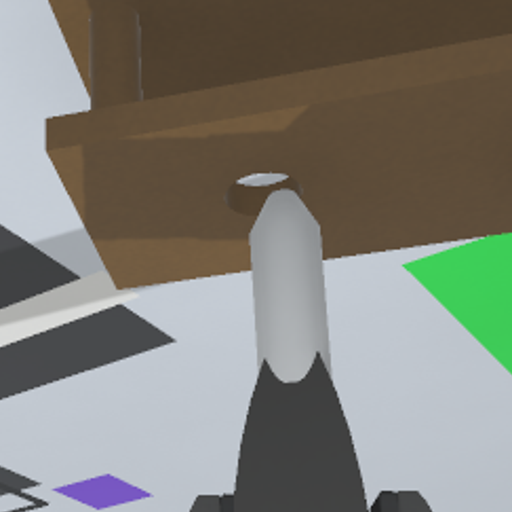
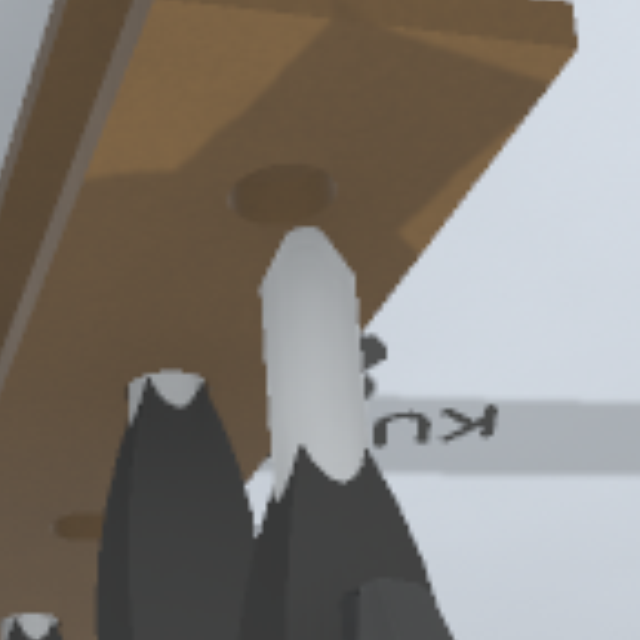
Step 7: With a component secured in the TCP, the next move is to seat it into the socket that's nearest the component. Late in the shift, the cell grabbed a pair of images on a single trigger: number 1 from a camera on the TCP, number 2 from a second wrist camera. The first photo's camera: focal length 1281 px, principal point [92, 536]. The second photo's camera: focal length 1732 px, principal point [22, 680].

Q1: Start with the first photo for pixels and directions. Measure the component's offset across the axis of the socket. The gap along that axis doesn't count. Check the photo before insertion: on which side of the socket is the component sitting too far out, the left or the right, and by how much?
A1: The right, 2 mm
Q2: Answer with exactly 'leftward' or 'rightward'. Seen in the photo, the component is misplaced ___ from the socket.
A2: rightward
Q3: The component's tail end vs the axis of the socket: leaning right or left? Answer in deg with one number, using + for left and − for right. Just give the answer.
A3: 0.0
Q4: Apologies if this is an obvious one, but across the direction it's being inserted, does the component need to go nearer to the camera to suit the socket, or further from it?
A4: further
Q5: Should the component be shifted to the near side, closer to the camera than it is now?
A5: No
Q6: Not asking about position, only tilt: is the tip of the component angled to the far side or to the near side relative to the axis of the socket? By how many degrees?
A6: 0.0°
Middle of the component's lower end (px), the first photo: [282, 197]
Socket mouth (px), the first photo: [263, 195]
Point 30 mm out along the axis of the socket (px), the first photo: [282, 484]
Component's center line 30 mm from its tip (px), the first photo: [303, 494]
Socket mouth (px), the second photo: [282, 195]
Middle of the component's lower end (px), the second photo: [304, 237]
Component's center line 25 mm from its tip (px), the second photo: [328, 562]
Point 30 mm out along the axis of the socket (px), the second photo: [311, 592]
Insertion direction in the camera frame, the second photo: [-0.02, -0.95, 0.31]
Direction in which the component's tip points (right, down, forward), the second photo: [-0.02, -0.95, 0.31]
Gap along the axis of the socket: 2 mm
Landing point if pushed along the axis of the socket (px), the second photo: [302, 213]
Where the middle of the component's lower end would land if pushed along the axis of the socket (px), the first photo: [281, 179]
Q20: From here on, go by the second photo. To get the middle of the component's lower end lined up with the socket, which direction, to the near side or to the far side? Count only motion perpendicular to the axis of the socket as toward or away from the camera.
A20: Near side
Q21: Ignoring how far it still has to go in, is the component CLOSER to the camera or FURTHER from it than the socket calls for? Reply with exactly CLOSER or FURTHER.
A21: FURTHER
